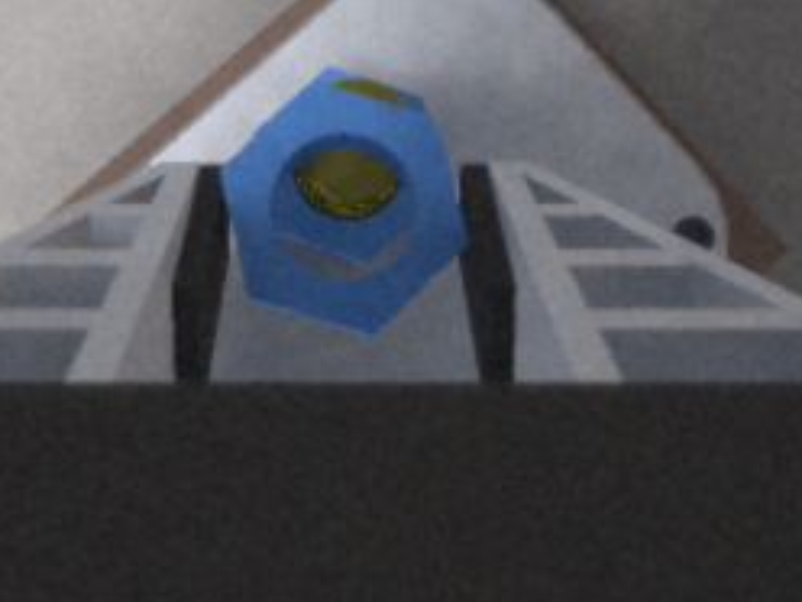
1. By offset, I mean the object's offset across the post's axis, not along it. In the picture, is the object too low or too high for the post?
It's too low in the picture.
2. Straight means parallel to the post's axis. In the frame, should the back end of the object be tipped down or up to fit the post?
down
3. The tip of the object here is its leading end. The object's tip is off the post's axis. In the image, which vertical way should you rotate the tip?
Up
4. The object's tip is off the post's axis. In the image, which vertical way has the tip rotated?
Down
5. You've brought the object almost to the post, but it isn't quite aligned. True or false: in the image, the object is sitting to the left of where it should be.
True
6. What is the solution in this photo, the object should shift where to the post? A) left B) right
B
